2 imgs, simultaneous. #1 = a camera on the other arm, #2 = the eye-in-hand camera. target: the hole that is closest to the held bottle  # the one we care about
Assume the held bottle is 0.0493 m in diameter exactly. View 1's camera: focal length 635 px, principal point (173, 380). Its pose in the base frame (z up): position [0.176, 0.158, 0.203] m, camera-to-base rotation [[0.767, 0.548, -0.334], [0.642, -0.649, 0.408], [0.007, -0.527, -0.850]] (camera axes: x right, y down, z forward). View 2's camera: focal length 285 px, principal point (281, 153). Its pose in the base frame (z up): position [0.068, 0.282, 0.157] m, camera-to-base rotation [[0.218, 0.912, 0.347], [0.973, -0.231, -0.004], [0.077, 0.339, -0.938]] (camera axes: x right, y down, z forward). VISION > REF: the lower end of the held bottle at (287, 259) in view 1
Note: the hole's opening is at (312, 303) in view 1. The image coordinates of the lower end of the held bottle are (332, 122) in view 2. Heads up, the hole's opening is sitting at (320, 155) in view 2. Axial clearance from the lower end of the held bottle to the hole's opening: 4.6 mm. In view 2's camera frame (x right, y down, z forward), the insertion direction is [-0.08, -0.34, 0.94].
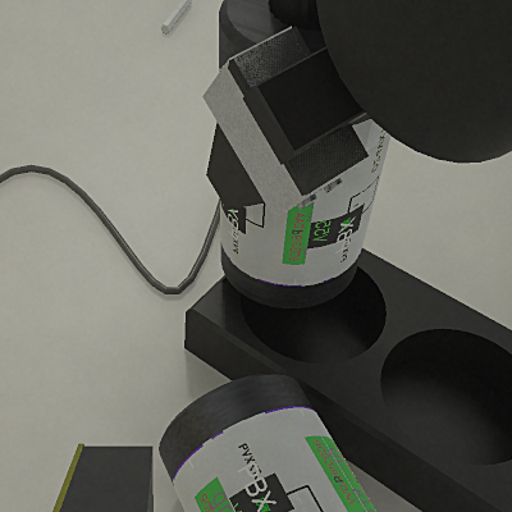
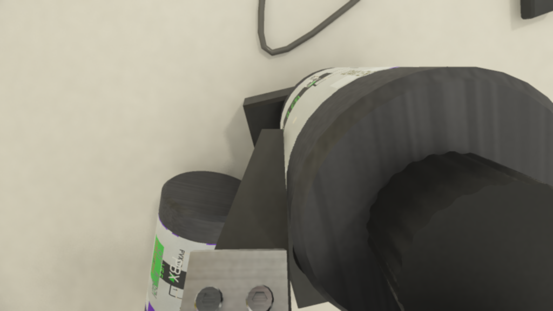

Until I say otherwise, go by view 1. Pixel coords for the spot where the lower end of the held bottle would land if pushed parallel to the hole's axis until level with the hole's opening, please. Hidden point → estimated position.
(285, 268)

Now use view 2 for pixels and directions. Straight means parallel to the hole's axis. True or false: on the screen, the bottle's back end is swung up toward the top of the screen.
True

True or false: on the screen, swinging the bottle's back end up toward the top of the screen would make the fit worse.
True

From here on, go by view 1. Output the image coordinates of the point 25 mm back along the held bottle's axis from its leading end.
(294, 207)

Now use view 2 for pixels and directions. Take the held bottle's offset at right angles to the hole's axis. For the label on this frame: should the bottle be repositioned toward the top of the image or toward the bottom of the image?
Bottom

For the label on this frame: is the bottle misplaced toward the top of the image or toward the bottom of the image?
Top

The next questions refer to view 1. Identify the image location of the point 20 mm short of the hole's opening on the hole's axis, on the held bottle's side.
(324, 265)

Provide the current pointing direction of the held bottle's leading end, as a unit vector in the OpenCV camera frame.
[0.07, 0.54, 0.84]

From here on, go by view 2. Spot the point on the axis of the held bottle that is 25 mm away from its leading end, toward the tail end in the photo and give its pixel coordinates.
(345, 134)

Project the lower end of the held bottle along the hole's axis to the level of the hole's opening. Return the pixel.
(329, 120)

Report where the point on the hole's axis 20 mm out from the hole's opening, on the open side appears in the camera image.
(330, 171)

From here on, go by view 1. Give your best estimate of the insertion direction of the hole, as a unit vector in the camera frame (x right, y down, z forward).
[-0.01, 0.53, 0.85]

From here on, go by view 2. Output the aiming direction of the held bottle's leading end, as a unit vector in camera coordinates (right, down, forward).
[-0.02, -0.29, 0.96]

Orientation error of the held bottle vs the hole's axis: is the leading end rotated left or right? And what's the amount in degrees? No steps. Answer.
3° right

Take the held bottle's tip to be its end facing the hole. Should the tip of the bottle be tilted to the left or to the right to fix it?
The tip should be tilted to the left.
